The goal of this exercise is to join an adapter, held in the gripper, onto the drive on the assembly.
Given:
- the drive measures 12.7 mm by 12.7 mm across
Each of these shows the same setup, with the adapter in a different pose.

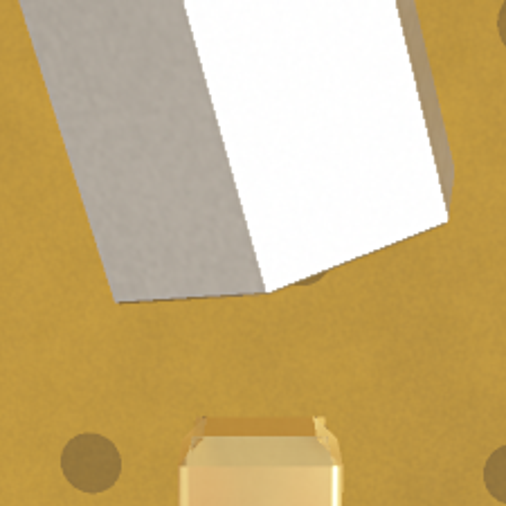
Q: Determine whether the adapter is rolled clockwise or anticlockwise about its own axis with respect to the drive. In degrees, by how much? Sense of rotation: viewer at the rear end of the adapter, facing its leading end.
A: clockwise, 8 degrees

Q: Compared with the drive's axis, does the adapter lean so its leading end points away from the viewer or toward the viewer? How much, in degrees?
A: away, 9 degrees

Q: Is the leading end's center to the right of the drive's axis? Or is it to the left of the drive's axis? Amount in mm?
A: right, 2 mm

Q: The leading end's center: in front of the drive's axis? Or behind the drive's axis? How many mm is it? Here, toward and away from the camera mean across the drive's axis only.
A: behind, 1 mm
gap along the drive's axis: 15 mm

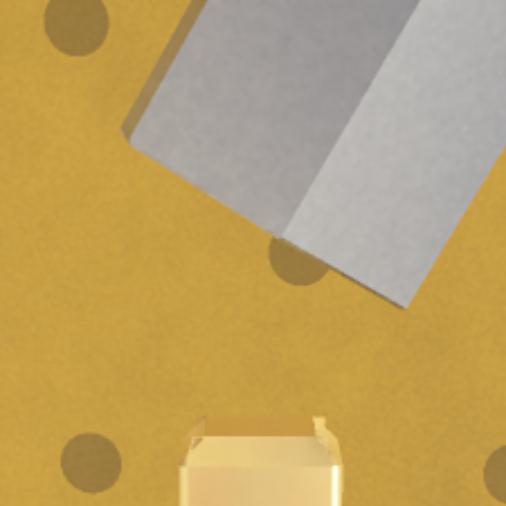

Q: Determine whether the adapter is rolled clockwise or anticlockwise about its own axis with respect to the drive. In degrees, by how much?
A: anticlockwise, 6 degrees

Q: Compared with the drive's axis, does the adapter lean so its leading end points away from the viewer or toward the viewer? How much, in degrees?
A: toward, 2 degrees

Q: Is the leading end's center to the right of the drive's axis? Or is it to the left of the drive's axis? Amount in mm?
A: 0 mm

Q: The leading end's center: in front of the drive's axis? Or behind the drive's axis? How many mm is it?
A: behind, 12 mm
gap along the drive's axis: 15 mm

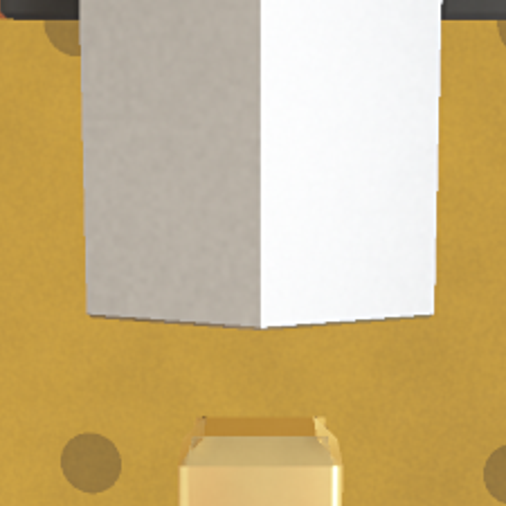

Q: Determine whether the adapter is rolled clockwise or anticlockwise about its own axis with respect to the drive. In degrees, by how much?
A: 0 degrees

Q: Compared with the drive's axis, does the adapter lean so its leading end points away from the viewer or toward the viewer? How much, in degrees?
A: 0 degrees

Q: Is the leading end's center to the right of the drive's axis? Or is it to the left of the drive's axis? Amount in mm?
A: 0 mm

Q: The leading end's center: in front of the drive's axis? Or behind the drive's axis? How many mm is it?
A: 0 mm
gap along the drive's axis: 9 mm

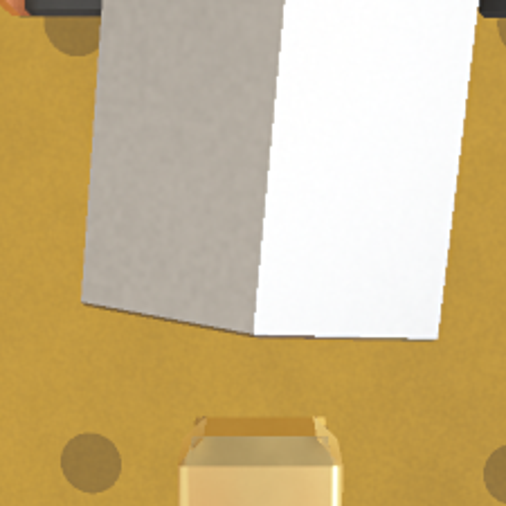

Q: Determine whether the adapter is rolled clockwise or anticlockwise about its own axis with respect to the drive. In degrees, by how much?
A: clockwise, 3 degrees

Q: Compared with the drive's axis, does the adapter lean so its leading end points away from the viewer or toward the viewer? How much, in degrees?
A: 0 degrees

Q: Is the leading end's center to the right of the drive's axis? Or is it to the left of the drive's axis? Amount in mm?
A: 0 mm

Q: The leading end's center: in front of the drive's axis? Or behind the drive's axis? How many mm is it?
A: in front, 5 mm
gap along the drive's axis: 10 mm

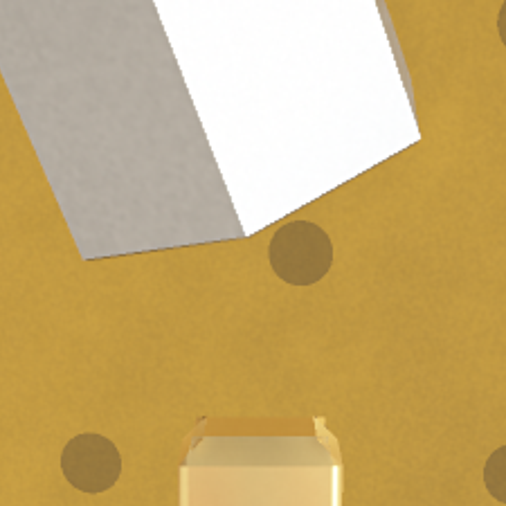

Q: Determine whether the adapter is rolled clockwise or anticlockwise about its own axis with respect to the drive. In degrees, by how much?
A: clockwise, 4 degrees

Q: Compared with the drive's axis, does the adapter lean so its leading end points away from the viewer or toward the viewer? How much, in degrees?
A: away, 14 degrees

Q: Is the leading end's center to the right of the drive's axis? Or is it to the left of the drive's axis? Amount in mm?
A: left, 1 mm

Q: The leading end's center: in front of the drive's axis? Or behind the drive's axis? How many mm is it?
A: in front, 4 mm
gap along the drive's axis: 20 mm

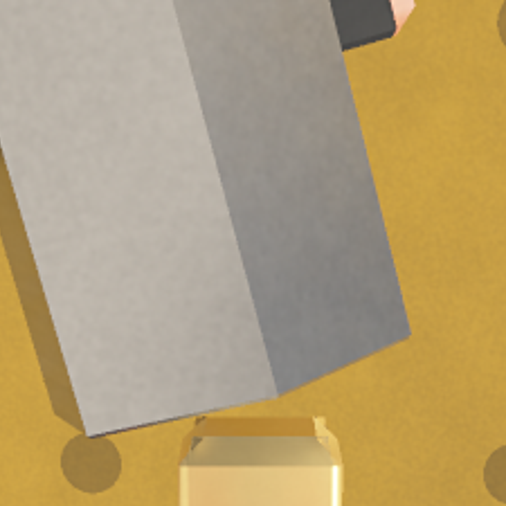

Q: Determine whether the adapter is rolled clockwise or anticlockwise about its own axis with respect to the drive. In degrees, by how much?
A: anticlockwise, 15 degrees

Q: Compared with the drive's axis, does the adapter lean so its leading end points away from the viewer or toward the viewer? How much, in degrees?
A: away, 1 degree

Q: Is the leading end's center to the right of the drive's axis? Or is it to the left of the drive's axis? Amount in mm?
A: left, 2 mm

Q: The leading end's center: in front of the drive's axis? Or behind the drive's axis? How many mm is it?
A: in front, 2 mm
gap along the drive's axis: 4 mm

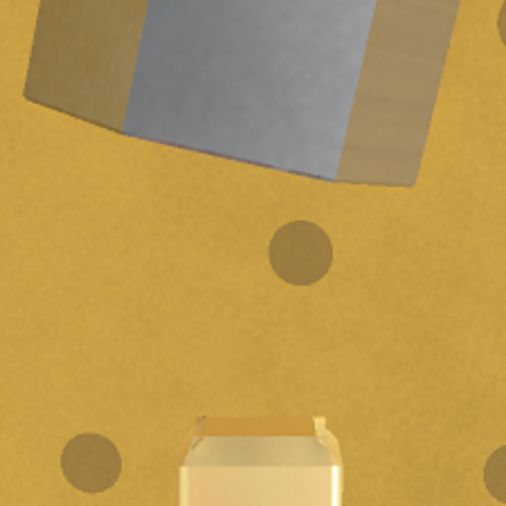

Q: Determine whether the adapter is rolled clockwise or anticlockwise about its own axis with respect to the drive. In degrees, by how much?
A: clockwise, 27 degrees

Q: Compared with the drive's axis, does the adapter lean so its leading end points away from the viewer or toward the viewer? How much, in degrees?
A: away, 1 degree

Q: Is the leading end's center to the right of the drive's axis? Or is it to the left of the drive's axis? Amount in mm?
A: left, 3 mm

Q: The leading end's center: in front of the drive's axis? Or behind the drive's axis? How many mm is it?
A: in front, 4 mm
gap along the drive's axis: 22 mm

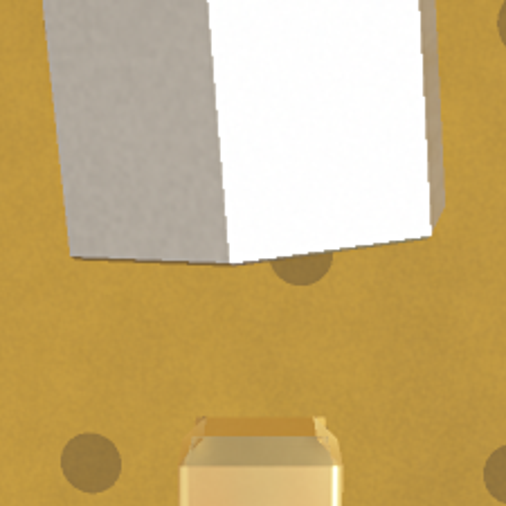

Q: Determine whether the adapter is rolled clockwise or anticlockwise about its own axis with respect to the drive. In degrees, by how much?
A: clockwise, 9 degrees

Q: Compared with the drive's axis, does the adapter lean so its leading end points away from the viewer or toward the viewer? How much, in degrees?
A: away, 3 degrees

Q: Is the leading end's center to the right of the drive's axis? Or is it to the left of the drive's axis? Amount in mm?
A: 0 mm

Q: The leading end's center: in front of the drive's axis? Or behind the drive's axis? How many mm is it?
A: in front, 7 mm
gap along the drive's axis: 16 mm
